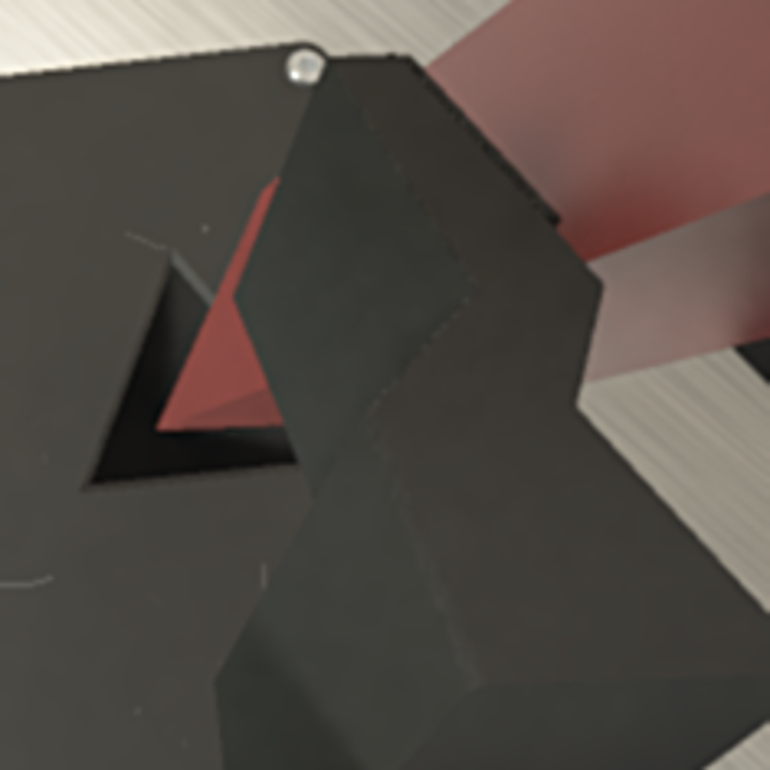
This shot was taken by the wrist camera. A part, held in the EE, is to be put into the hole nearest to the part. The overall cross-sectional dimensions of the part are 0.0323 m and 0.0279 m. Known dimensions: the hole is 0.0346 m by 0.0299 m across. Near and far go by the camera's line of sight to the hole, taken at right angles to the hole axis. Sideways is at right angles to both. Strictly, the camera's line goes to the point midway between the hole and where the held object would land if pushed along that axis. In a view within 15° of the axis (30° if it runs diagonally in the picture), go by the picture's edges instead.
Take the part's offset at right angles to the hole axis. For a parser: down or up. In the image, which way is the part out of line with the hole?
up

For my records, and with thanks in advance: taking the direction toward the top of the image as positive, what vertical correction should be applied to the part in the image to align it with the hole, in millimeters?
-2.0 mm

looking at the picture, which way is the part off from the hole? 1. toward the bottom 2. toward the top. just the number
2

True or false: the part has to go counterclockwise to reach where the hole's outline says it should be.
True.
